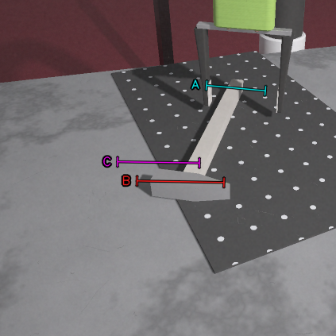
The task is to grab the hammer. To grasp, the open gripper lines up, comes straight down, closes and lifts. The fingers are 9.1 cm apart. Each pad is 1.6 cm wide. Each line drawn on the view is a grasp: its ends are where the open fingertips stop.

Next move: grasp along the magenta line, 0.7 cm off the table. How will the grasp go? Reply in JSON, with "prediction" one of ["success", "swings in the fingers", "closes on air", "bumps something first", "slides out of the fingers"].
{"prediction": "bumps something first"}
